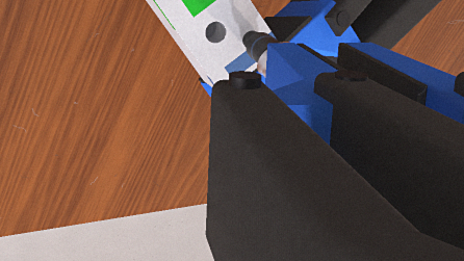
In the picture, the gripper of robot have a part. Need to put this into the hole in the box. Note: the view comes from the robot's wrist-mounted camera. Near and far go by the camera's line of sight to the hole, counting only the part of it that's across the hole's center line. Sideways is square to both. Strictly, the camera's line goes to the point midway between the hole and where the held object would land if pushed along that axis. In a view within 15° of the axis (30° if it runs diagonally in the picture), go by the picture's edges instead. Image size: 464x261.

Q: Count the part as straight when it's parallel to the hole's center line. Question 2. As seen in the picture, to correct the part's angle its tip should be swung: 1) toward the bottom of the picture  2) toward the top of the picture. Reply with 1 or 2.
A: 1

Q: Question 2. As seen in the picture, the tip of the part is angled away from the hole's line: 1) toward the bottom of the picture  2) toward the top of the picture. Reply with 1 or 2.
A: 2

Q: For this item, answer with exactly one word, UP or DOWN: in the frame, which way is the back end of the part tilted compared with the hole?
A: DOWN

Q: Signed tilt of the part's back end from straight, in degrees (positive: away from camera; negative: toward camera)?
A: -5°

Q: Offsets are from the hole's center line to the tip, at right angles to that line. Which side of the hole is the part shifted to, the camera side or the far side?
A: The far side, 10 mm.

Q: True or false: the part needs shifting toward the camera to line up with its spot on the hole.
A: True

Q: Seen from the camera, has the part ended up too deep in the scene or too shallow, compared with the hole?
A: Too deep
